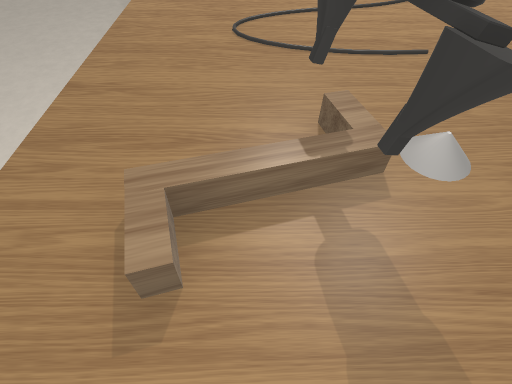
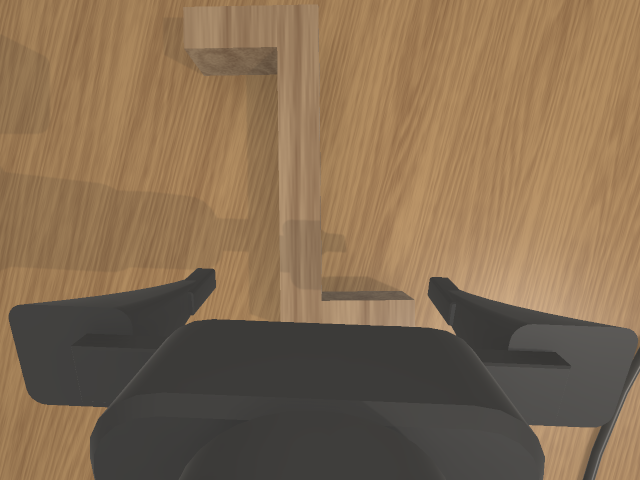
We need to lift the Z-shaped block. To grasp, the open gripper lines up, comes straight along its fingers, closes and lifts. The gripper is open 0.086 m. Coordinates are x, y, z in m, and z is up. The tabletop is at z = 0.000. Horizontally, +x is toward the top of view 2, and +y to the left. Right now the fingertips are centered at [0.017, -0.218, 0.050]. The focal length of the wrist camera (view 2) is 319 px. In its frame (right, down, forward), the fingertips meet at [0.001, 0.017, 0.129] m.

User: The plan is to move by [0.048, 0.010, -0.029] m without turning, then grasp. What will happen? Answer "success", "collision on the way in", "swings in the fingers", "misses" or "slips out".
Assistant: success

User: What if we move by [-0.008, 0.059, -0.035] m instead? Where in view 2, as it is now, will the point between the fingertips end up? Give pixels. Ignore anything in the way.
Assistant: [207, 287]
